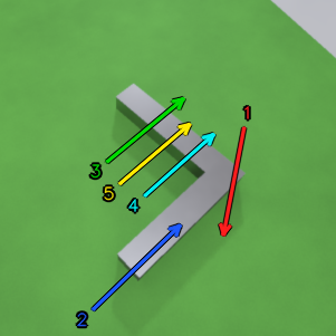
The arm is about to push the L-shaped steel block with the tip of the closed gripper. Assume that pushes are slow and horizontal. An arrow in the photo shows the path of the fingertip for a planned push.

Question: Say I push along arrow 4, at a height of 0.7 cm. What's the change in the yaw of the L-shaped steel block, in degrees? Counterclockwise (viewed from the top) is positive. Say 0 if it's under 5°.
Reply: 0
